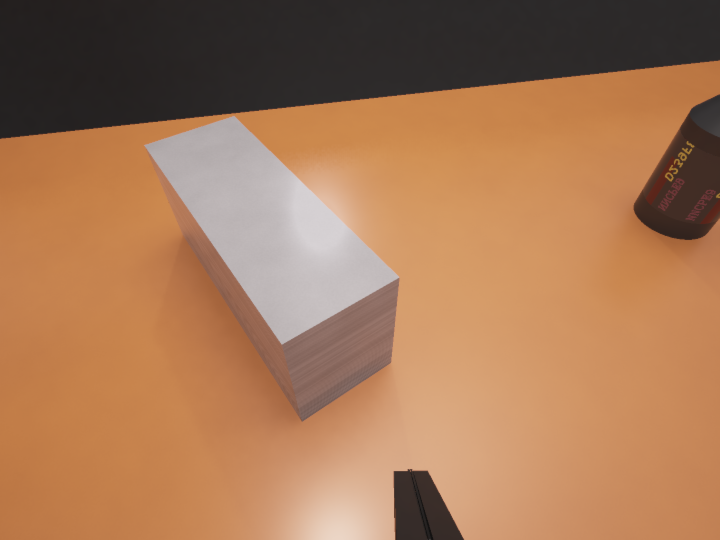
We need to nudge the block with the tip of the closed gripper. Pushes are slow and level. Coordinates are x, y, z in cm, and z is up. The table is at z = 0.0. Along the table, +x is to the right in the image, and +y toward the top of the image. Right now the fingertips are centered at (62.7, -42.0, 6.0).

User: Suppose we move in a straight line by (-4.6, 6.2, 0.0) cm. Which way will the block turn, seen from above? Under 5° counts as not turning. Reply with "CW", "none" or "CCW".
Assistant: none

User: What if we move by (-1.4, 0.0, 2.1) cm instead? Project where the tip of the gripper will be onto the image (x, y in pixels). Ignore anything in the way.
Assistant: (367, 471)

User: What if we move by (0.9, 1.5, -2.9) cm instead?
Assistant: (424, 472)

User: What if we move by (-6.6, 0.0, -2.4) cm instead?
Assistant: (222, 510)

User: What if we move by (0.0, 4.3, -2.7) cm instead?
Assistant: (397, 401)

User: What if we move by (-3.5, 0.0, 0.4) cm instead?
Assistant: (298, 488)

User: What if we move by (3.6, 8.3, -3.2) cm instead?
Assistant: (462, 330)

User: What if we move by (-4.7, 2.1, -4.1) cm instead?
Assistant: (287, 465)
